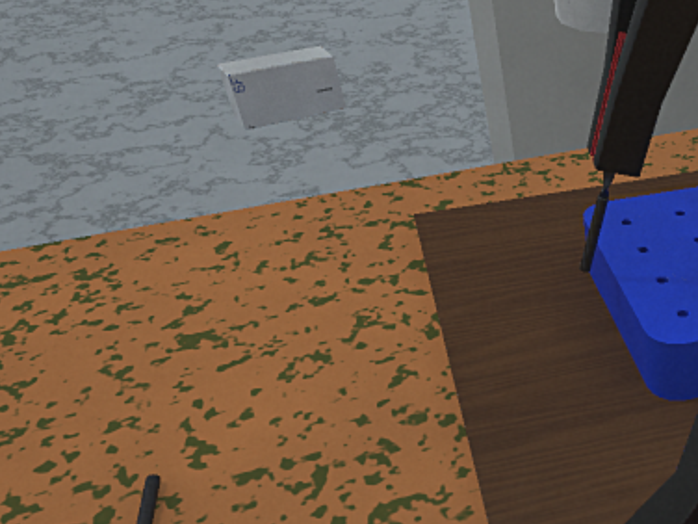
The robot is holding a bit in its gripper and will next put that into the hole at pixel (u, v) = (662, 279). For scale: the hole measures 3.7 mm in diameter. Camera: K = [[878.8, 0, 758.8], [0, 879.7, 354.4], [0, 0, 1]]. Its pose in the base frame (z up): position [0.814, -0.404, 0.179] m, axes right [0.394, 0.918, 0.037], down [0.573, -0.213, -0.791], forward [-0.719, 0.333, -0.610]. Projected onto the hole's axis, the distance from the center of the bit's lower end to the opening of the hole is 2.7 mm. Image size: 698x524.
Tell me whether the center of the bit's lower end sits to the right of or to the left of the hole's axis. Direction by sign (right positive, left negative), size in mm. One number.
-24.2
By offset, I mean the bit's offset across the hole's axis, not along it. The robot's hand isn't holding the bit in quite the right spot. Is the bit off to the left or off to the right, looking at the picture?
It's off to the left.
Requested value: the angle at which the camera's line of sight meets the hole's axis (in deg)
57
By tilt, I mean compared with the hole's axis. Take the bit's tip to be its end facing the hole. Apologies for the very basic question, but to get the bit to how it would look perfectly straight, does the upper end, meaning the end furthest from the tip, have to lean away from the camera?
No
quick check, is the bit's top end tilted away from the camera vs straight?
yes
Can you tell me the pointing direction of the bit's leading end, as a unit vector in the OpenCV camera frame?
[-0.32, 0.80, 0.50]
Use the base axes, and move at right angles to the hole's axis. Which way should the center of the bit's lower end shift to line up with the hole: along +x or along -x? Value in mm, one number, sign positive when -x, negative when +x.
-9.4
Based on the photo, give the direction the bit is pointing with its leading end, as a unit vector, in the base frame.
[-0.02, -0.30, -0.95]
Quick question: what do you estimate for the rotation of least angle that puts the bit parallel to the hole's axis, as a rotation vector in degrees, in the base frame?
[17, -1, 0]
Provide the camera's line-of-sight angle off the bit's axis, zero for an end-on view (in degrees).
62
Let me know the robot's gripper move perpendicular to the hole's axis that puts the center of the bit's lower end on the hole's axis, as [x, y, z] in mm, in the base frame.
[9.4, 22.6, 0.0]
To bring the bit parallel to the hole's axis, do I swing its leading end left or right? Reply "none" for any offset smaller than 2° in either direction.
Right
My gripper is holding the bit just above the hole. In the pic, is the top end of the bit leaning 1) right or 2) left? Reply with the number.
1
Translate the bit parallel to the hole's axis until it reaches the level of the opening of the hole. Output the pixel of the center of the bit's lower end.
(585,277)
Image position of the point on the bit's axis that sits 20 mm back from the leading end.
(598,214)
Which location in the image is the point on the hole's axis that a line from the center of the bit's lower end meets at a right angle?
(662,272)
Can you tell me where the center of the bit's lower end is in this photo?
(584,270)
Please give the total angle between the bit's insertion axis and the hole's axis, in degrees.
17
